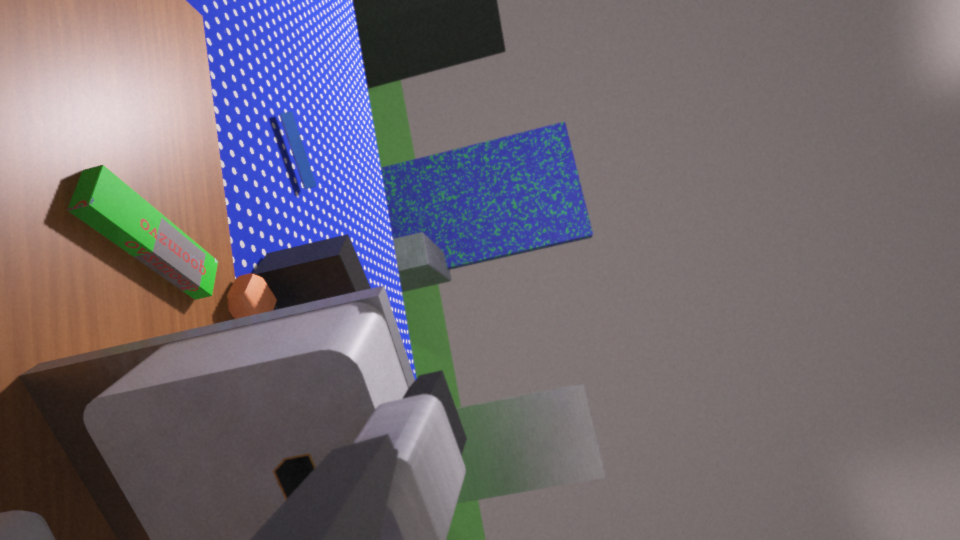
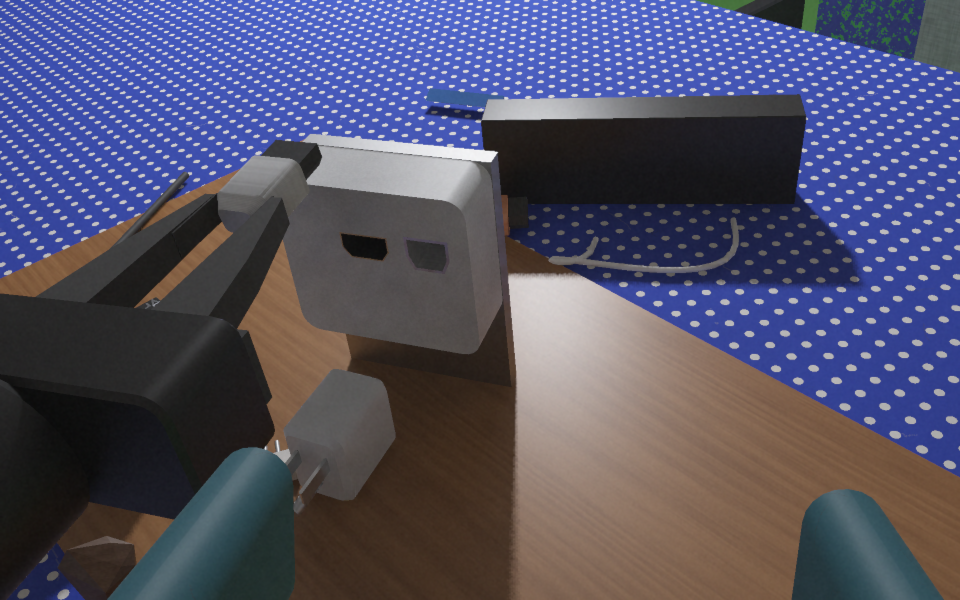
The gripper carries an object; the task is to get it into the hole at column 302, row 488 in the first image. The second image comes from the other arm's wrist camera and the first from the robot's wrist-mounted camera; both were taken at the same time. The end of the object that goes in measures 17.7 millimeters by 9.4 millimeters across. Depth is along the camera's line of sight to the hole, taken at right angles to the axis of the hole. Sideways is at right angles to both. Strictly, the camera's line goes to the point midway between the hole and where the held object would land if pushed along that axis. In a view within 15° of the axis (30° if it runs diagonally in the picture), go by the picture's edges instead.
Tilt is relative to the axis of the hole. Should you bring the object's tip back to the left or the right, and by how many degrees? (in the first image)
The left, 8°
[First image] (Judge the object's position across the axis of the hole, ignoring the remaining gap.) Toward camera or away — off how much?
35.9 mm toward the camera.
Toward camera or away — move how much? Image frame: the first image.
35.9 mm away from the camera.
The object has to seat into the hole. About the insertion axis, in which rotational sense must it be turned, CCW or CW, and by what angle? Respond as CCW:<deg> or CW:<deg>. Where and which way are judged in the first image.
CW:4
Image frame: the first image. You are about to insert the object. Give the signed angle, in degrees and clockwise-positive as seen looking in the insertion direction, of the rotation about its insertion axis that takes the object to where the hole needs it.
+4°
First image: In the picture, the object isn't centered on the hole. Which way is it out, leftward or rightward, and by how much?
Rightward, 23.3 mm
